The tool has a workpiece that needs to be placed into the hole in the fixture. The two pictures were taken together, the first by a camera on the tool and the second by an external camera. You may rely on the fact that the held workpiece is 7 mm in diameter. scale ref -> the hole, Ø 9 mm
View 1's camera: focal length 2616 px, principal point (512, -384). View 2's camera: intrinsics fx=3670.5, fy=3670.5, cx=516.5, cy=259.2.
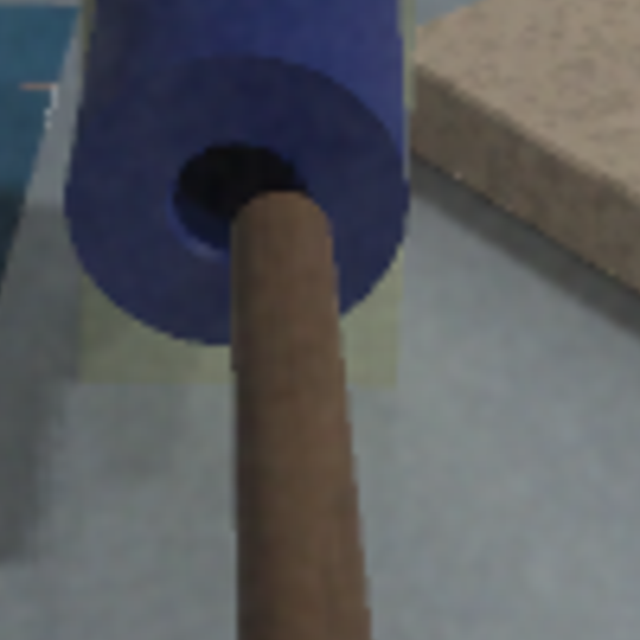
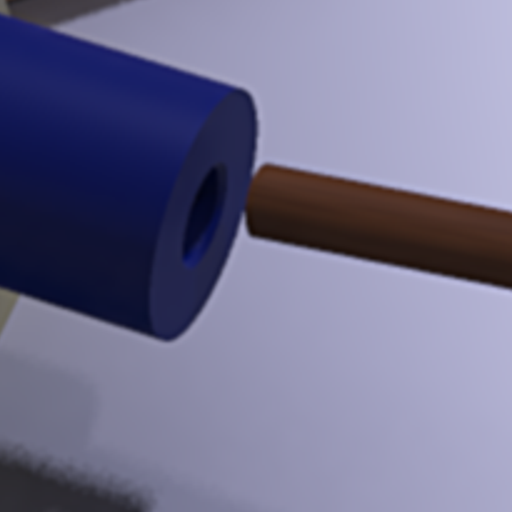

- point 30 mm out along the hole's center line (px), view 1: (219, 492)
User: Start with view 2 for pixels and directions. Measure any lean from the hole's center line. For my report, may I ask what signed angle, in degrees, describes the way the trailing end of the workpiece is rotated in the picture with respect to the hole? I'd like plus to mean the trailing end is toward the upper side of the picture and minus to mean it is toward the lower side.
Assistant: +6°
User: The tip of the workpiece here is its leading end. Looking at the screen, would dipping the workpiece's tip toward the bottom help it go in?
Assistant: No
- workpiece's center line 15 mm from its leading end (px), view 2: (413, 231)
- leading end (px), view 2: (260, 200)
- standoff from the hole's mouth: 4 mm
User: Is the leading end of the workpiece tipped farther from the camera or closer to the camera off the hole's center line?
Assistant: farther
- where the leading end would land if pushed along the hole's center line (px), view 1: (281, 203)
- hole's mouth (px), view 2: (205, 215)
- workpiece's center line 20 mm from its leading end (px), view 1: (289, 387)
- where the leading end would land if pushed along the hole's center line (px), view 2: (218, 187)
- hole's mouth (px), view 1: (237, 204)
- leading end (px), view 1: (280, 238)
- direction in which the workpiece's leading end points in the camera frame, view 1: [-0.11, -0.23, 0.97]
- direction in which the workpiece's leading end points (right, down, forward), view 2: [-0.93, -0.19, 0.31]
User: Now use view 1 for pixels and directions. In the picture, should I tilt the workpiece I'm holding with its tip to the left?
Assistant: No
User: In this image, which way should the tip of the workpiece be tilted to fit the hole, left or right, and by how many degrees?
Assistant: Right, 2 degrees
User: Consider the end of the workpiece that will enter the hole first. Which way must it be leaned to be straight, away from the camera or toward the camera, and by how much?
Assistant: Toward the camera, 8°
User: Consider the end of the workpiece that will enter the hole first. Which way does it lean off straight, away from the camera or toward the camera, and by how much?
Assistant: Away from the camera, 8°
